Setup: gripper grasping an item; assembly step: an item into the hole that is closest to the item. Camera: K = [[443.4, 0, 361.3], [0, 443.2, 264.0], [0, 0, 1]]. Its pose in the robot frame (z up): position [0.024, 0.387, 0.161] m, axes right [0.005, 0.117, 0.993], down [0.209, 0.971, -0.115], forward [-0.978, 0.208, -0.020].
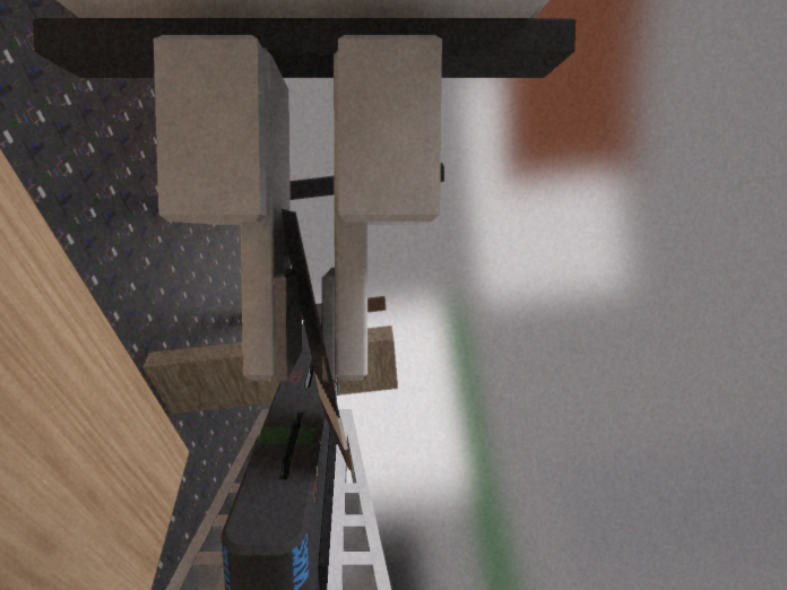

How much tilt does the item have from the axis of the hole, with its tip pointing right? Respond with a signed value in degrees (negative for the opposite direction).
10
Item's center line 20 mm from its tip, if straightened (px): [335, 340]
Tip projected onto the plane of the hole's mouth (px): [336, 441]

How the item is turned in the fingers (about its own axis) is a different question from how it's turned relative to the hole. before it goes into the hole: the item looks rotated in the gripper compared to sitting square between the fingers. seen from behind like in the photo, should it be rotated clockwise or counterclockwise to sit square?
clockwise

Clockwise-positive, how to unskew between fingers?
+17°
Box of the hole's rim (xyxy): [278, 411, 303, 478]
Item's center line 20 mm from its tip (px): [315, 342]
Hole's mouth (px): [292, 440]
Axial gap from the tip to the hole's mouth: 0.7 mm
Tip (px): [336, 438]
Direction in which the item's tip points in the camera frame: [0.18, 0.96, 0.21]
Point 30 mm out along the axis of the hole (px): [286, 291]

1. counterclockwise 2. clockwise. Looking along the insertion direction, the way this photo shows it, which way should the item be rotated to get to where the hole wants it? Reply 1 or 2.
2

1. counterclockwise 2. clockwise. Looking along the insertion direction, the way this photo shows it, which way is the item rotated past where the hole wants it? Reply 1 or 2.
1

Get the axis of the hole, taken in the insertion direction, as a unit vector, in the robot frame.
[0.00, 0.99, -0.12]

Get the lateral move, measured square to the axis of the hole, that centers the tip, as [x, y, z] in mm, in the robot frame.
[-0.3, -1.0, -8.5]

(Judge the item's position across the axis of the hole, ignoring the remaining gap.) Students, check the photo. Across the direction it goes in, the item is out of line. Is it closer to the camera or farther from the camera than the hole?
Closer

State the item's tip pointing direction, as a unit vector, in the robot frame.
[0.00, 1.00, 0.07]

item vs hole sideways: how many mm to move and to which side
8.4 mm, left

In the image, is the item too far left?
No
